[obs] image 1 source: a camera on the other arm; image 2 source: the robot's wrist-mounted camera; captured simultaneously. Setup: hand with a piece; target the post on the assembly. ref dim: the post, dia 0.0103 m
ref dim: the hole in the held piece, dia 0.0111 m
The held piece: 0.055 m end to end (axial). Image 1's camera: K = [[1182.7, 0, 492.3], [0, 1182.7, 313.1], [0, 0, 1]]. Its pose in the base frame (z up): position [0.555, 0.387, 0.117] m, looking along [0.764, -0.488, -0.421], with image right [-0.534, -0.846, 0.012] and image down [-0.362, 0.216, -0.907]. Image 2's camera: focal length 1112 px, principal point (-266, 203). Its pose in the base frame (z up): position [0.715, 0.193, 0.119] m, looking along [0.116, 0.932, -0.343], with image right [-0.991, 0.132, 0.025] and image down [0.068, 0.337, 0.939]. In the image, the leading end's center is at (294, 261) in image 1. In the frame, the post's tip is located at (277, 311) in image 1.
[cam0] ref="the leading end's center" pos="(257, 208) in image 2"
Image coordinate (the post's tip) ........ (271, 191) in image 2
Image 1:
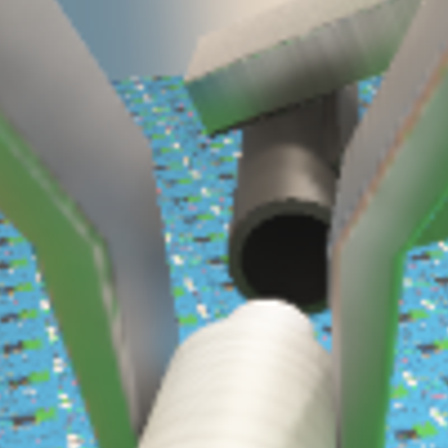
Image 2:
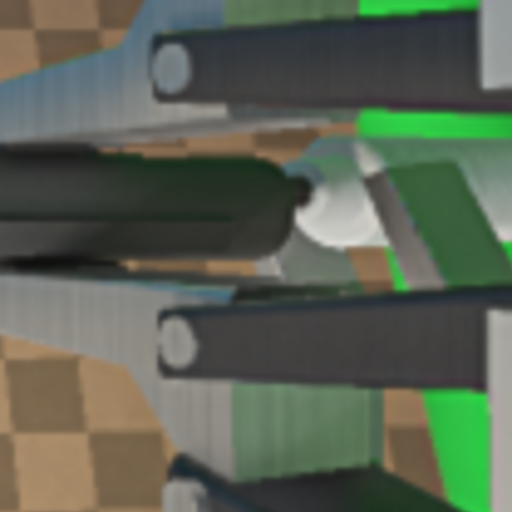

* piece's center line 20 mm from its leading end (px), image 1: (296, 185)
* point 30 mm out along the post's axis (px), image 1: (310, 179)
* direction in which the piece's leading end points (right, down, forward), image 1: [0.13, 0.49, -0.86]
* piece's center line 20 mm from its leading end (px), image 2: (133, 207)
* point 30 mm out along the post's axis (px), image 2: (107, 193)
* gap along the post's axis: 5.4 mm
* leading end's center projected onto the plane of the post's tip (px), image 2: (284, 207)
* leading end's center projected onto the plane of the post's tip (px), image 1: (287, 288)
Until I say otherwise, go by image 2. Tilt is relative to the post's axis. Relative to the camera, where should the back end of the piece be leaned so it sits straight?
Toward the camera
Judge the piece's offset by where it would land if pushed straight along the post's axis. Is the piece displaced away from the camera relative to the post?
No
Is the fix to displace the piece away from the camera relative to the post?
Yes
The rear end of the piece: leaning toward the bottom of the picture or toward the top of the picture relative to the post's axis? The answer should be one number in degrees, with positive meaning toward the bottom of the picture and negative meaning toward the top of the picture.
-1
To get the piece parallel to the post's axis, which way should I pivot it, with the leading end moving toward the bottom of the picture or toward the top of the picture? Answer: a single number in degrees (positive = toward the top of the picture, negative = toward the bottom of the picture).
1
